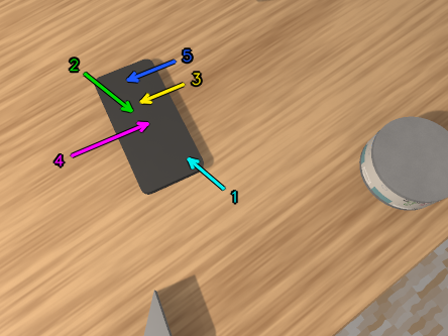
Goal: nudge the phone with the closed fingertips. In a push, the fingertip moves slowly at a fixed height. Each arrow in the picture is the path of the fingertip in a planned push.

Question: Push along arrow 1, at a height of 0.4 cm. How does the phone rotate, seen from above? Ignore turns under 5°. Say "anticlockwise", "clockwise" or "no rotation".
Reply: no rotation
